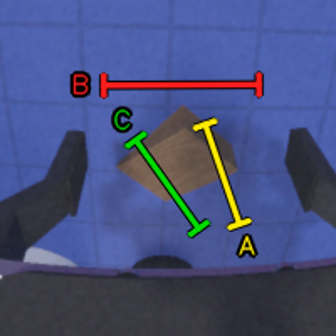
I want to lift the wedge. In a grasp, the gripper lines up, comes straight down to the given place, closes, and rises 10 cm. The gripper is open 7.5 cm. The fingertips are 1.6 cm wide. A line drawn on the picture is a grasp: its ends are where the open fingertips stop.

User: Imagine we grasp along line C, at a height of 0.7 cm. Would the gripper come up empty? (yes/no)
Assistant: yes
